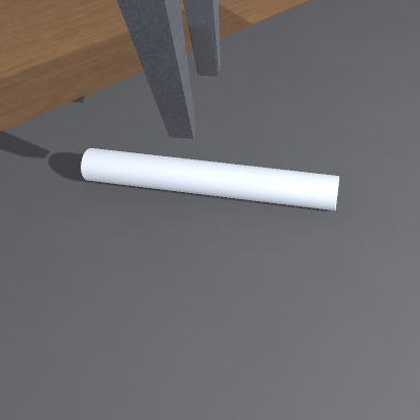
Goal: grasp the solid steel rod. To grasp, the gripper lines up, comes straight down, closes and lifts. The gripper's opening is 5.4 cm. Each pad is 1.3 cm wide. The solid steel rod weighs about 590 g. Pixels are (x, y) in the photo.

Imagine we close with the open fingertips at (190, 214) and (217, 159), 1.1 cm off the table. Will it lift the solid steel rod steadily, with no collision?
Yes.
